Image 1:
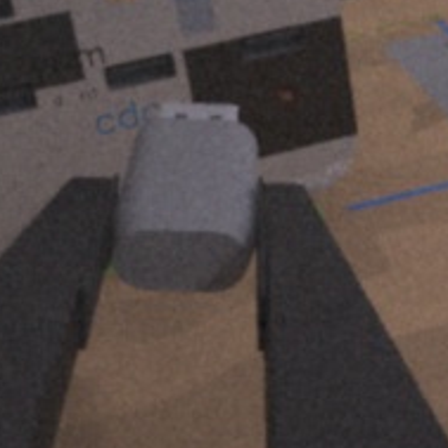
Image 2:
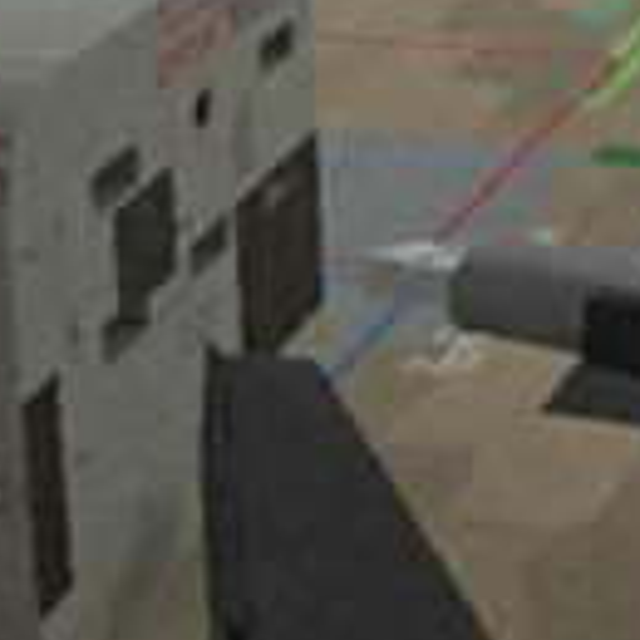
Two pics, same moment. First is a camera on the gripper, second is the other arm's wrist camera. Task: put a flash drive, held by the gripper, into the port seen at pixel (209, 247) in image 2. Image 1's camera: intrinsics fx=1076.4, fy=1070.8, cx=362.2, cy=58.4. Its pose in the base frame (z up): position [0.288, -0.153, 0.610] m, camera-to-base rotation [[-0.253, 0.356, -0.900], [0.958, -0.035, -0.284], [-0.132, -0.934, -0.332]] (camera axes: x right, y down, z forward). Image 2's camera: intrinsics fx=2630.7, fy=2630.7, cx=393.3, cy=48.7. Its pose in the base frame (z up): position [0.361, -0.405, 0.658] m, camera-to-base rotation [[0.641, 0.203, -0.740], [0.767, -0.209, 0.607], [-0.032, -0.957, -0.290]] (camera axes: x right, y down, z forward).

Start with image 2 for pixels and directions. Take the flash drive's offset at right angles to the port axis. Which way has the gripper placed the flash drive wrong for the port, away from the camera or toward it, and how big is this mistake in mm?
Away from the camera, 7.5 mm.
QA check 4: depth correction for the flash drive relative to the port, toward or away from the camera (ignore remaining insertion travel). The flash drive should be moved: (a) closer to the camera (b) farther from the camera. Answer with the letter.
a
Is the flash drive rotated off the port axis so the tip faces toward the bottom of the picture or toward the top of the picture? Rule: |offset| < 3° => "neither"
Up
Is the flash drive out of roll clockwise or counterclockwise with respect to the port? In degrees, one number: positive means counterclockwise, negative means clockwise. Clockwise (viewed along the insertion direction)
-12
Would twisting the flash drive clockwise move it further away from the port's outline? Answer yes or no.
Yes
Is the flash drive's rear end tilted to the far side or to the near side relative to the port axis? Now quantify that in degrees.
11° to the near side
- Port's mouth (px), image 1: (140, 72)
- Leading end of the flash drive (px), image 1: (199, 116)
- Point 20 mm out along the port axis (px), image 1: (154, 108)
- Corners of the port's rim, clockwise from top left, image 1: (102, 67), (172, 51), (177, 76), (108, 92)
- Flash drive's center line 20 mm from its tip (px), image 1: (192, 168)
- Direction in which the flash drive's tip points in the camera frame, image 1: [-0.09, -0.33, 0.94]
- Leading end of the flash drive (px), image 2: (390, 266)
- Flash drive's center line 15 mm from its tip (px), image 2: (507, 288)
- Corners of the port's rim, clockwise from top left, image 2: (188, 246), (228, 209), (230, 247), (190, 286)
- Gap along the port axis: 19.4 mm
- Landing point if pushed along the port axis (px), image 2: (232, 252)
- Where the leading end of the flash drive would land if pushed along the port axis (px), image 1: (182, 80)
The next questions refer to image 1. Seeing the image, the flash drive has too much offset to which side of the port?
The right
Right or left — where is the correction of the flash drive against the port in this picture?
Left
